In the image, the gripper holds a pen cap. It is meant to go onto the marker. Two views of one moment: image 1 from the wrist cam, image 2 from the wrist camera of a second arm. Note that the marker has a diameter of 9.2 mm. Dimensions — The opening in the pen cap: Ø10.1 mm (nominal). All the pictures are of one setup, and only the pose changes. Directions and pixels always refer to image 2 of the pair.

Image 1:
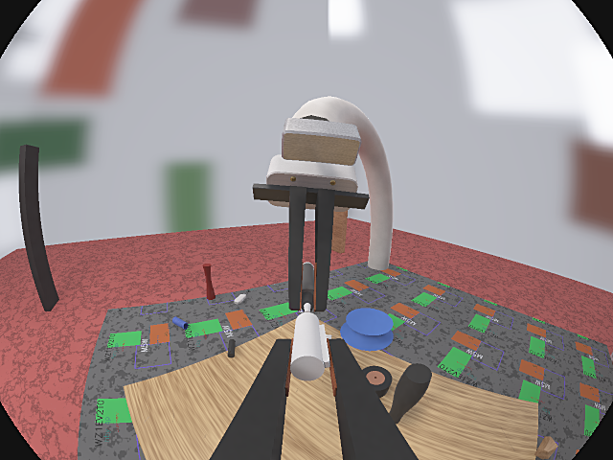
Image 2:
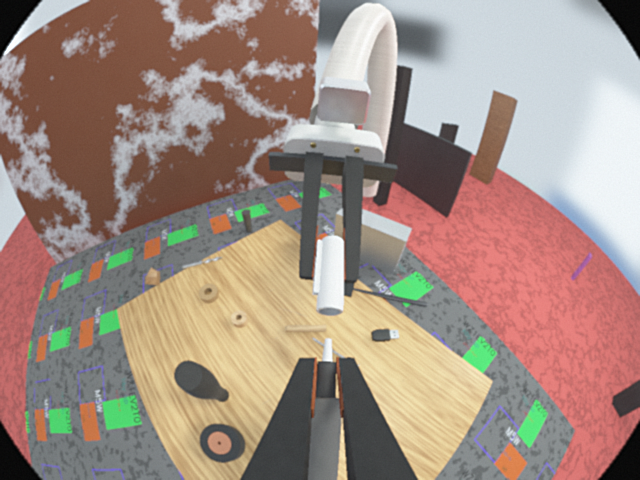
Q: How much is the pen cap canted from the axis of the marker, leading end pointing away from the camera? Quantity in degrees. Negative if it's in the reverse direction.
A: 0
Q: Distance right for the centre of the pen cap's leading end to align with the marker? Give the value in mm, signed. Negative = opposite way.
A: 0.0
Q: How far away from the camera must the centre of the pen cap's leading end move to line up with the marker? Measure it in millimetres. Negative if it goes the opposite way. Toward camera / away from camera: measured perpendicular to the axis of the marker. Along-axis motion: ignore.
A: 0.0
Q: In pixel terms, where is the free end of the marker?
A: (328, 339)

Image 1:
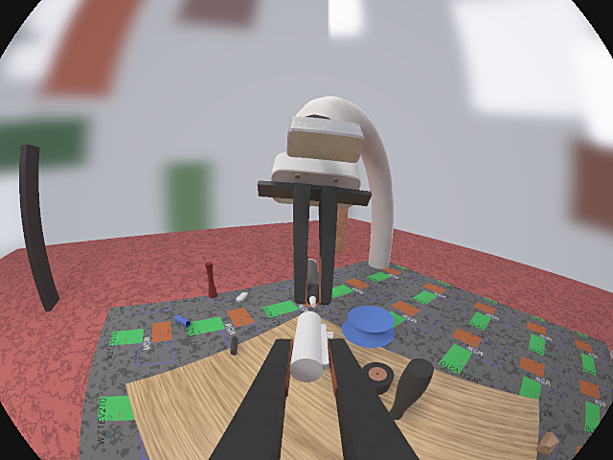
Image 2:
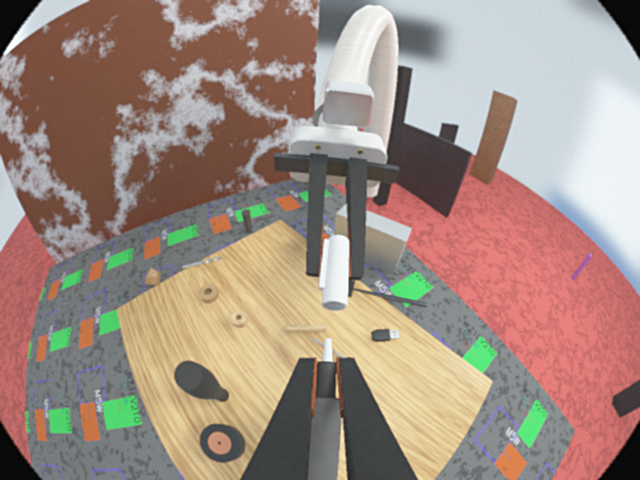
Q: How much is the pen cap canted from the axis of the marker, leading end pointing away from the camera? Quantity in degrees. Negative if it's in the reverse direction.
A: -3
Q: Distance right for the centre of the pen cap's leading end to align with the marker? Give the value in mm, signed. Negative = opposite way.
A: -2.1
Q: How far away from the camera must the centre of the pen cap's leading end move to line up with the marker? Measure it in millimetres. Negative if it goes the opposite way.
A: -2.7
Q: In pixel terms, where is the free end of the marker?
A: (328, 339)

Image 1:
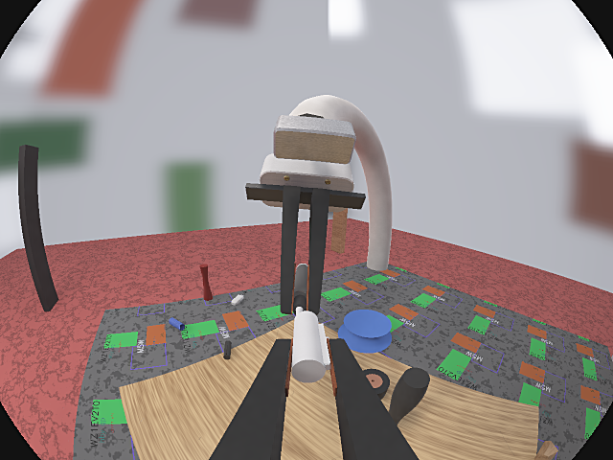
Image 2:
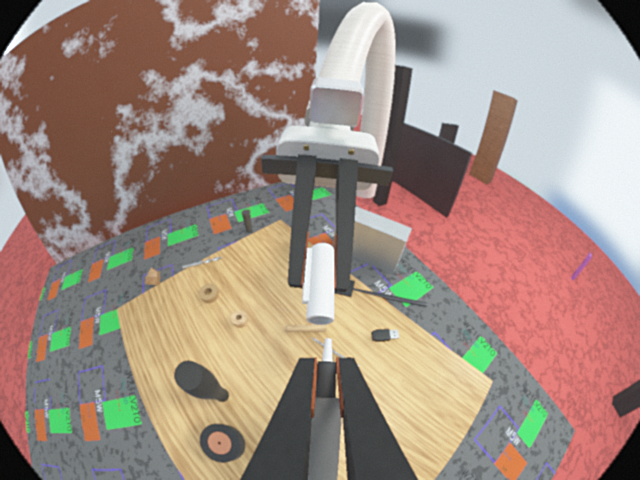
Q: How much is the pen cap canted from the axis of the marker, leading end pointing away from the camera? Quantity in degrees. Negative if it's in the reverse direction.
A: -3
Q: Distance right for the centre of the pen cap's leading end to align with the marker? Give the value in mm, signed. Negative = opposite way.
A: +4.1
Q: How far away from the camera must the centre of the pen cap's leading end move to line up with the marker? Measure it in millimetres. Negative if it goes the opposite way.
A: +1.8
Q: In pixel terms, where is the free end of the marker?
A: (328, 339)
